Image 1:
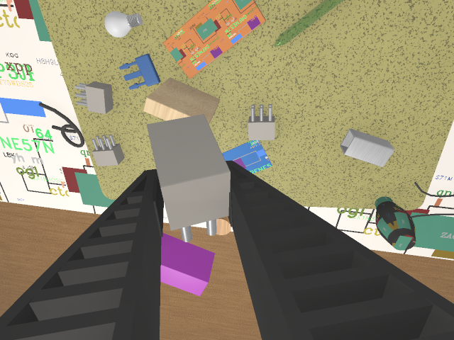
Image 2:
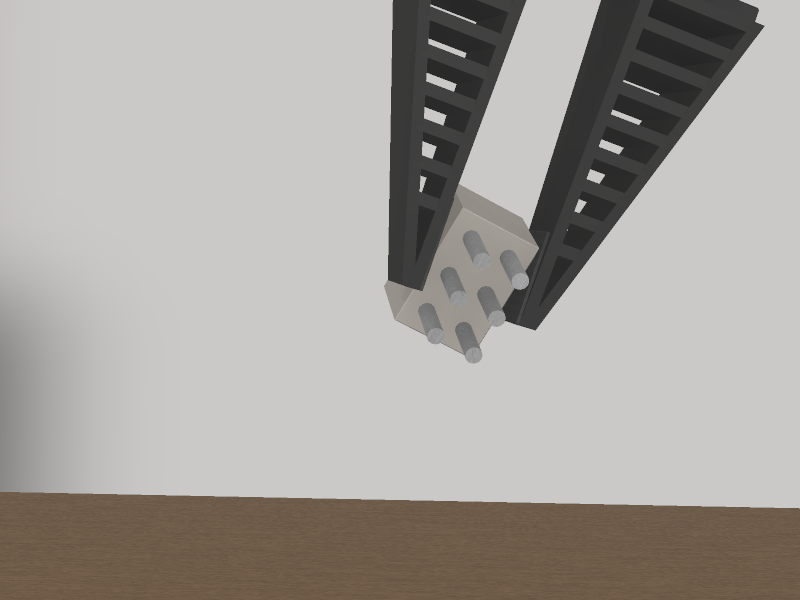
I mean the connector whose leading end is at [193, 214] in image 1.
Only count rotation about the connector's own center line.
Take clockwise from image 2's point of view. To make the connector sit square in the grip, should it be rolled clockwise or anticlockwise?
anticlockwise
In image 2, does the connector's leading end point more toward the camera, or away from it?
toward
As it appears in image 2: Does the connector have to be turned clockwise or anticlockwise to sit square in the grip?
anticlockwise
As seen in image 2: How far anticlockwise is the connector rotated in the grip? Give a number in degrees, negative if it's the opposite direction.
-8.0
